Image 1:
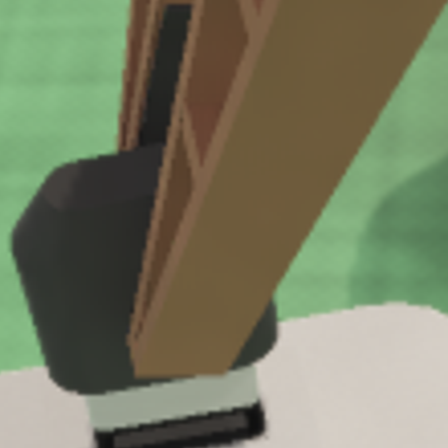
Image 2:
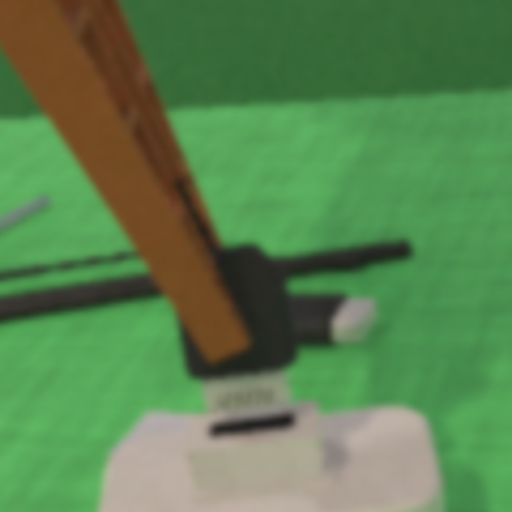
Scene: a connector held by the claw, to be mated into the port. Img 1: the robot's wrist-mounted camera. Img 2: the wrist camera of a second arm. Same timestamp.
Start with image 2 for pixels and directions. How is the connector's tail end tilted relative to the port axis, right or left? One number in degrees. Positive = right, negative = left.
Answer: 0.0
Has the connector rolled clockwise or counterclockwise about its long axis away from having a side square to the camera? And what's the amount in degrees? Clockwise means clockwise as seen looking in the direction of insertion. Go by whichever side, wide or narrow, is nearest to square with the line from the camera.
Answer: 4.3° clockwise
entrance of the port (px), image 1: [178, 426]
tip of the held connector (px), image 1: [172, 396]
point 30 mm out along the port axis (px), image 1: [131, 222]
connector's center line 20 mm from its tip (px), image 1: [141, 260]
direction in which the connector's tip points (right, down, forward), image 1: [0.29, 0.65, 0.71]
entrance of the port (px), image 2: [252, 425]
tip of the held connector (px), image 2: [248, 402]
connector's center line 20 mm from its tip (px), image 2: [232, 306]
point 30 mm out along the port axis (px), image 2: [229, 281]
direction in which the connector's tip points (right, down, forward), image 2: [0.14, 0.89, 0.44]
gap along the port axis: 4.9 mm
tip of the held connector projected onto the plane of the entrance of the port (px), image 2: [252, 425]
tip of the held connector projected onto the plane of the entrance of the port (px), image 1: [179, 426]
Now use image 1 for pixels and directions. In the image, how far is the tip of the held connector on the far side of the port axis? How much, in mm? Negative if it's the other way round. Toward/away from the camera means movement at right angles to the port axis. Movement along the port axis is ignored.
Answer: 0.0
